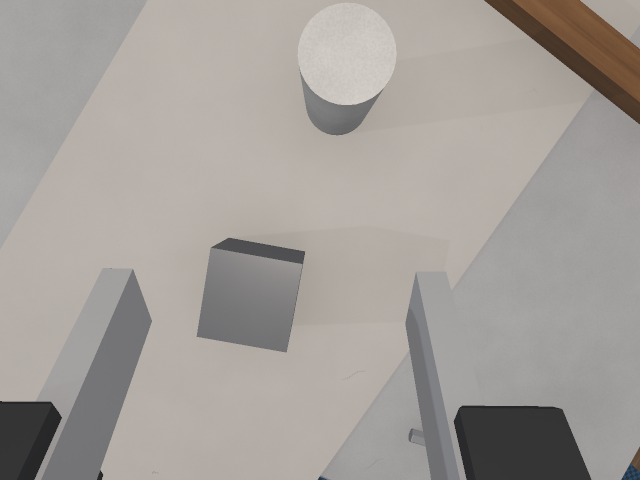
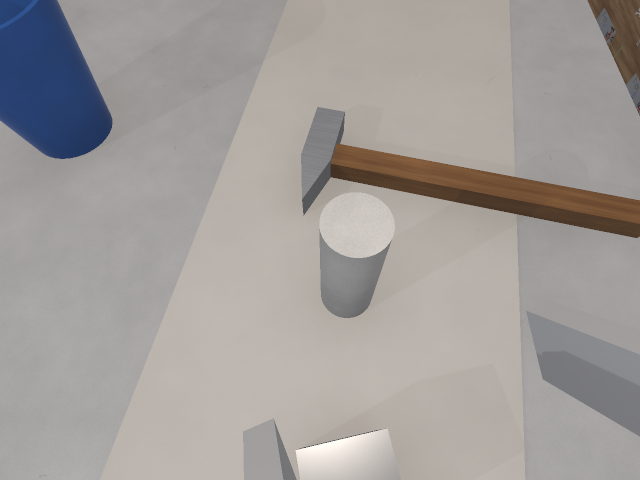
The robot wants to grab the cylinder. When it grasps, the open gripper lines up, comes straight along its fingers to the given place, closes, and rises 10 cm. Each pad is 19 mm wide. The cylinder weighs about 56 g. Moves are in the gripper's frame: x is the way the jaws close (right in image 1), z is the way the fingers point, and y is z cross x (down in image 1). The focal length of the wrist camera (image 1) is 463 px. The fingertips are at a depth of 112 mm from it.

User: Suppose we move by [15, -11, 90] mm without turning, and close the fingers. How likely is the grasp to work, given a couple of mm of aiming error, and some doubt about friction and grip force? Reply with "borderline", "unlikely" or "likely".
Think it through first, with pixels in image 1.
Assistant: Open fingertips: [249, 91] and [421, 93]
Their height above the table: 57 mm
Way in: clear.
The fingers overlap it by 28 mm from their tips.
Width at the pads: 30 mm
Once gripped, the pads press on it head-on.
Weight: about 56 g
Center of mass: [340, 84]
The pads can hold that.
Answer: likely
